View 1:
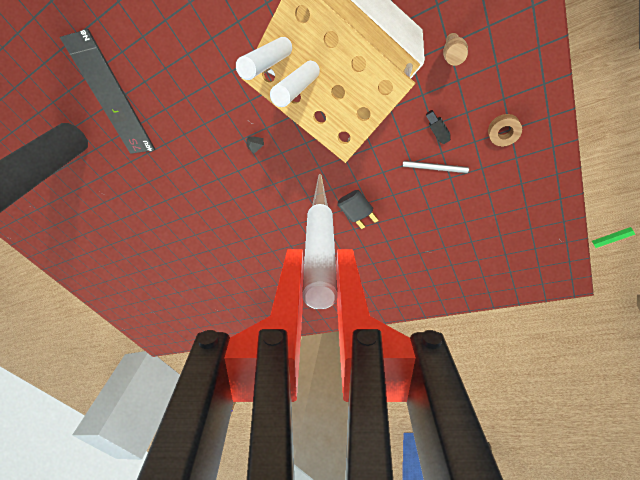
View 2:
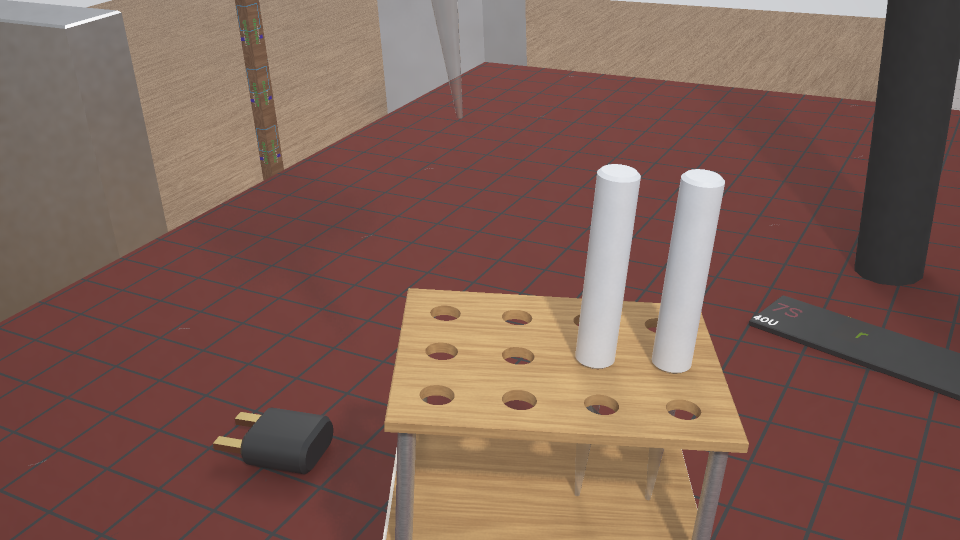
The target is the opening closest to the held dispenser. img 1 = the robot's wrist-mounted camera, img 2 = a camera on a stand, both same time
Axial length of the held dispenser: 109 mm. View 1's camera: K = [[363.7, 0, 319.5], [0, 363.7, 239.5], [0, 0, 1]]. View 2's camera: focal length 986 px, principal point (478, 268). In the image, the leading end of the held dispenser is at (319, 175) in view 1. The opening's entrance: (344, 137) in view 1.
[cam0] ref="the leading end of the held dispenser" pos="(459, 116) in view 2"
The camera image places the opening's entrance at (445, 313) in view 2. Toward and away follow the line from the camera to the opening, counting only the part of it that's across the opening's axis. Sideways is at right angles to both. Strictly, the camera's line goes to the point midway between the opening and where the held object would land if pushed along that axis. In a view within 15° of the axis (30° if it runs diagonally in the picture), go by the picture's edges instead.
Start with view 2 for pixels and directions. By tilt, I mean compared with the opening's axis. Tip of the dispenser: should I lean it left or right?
Left.
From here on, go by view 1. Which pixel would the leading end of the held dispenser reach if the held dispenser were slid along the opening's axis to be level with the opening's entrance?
(344, 133)
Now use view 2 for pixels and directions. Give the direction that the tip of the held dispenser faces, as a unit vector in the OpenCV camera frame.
[0.10, 0.73, 0.67]
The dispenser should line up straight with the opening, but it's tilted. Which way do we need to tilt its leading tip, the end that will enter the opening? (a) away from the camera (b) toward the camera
b
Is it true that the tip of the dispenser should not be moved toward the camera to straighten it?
No
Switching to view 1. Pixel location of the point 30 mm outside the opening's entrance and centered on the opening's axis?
(333, 155)
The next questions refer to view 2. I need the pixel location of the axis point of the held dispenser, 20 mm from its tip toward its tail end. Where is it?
(451, 53)
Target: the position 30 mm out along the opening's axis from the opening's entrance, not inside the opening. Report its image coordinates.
(449, 225)
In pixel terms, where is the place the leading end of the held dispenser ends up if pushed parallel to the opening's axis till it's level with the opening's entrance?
(449, 318)
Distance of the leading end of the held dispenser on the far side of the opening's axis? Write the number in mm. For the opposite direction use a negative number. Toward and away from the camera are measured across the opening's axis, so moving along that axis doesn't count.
-3
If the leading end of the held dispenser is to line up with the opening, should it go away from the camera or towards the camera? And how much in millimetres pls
Away, 3 mm
